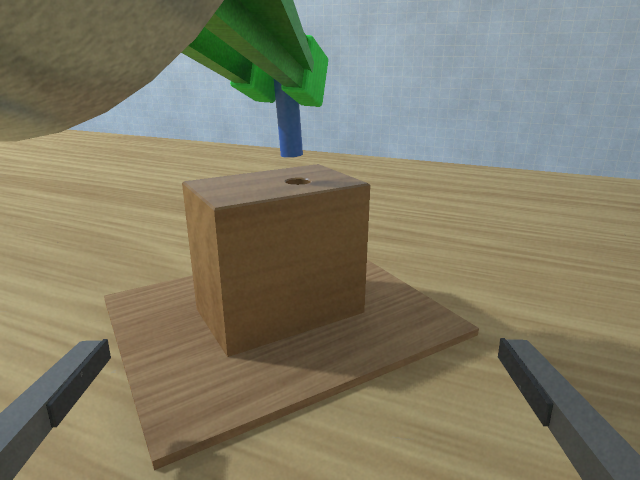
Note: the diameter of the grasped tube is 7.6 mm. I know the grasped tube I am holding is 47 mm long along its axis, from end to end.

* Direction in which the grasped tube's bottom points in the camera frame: [0.06, 0.92, 0.40]
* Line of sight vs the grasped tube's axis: 77.5°
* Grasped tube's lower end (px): (291, 154)
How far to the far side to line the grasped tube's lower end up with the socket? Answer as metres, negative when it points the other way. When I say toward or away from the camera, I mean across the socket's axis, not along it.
0.001
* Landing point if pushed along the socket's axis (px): (292, 181)
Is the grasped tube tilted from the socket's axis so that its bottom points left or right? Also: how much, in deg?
Right, 3.6°
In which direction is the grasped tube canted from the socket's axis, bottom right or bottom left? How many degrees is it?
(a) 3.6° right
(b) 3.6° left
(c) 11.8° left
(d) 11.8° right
a
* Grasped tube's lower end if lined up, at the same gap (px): (297, 154)
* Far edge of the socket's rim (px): (298, 177)
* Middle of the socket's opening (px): (298, 181)
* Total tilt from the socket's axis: 3.7°
